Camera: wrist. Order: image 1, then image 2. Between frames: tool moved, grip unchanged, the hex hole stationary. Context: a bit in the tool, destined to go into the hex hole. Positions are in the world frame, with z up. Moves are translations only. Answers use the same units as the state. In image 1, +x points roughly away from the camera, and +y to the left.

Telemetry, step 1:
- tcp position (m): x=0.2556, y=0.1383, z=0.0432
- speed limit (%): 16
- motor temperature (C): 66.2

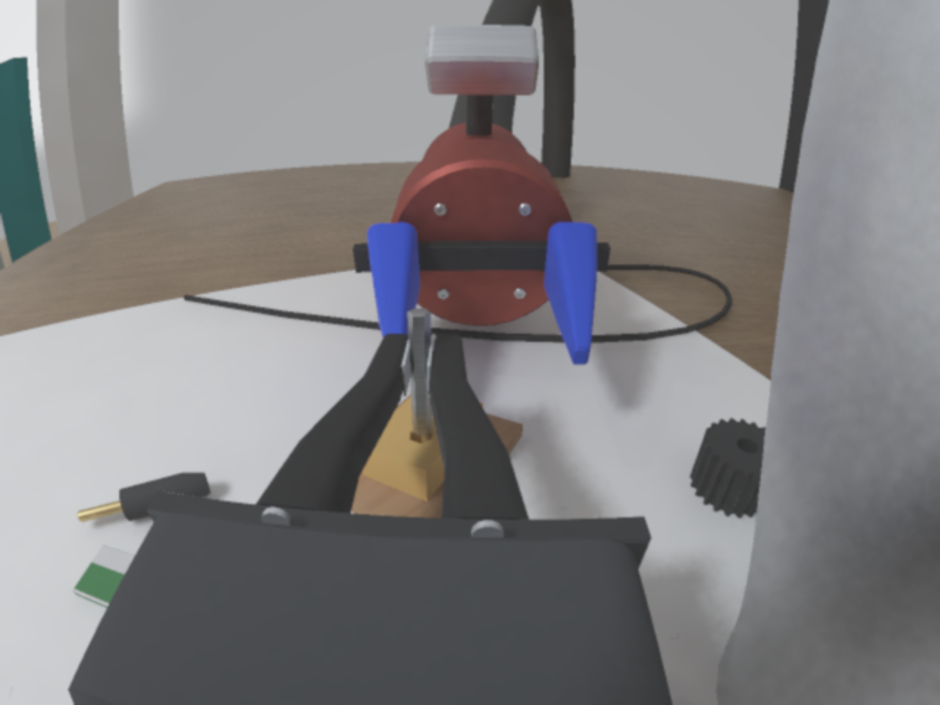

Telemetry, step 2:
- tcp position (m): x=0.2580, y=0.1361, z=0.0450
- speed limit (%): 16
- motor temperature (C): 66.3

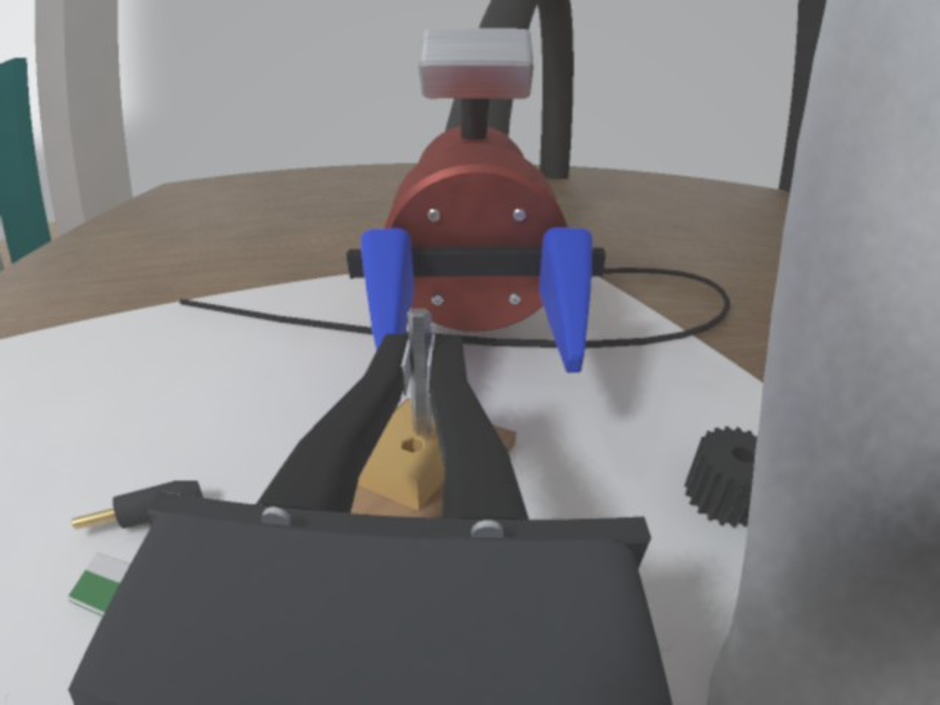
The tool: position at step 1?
x=0.2556, y=0.1383, z=0.0432

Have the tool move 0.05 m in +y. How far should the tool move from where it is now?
x=0.0000, y=0.0500, z=0.0000
